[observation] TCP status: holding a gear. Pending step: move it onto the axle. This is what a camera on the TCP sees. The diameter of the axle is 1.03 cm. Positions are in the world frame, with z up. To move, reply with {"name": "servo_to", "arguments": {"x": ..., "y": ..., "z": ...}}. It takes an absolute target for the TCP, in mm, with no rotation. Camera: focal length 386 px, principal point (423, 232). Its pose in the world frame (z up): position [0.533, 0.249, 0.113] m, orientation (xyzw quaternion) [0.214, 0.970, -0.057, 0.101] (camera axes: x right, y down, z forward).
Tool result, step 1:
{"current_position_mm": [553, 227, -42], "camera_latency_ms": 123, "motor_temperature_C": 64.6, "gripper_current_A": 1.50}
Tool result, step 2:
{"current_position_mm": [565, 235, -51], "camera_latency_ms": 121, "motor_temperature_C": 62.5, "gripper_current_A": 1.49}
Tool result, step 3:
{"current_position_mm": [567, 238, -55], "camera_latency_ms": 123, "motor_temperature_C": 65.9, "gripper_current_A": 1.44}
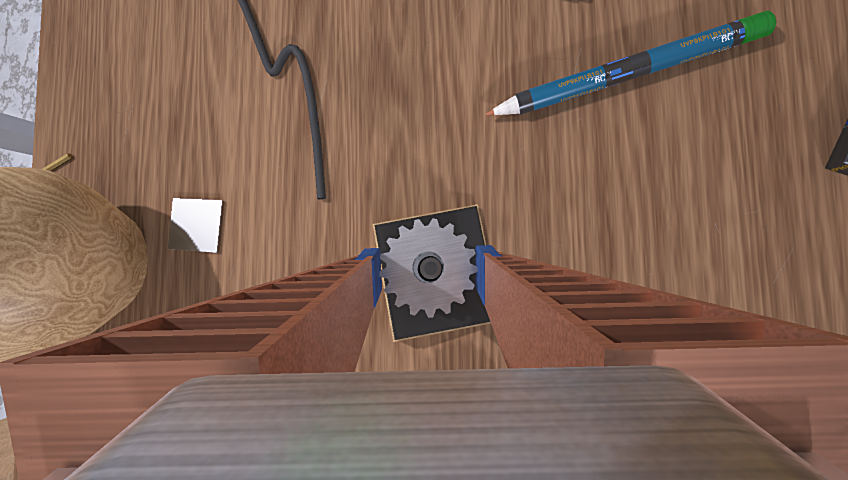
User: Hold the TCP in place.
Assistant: {"name": "servo_to", "arguments": {"x": 567, "y": 238, "z": -55}}
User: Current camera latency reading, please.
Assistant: 123 ms
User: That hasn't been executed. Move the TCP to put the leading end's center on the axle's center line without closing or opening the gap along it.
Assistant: {"name": "servo_to", "arguments": {"x": 566, "y": 239, "z": -55}}
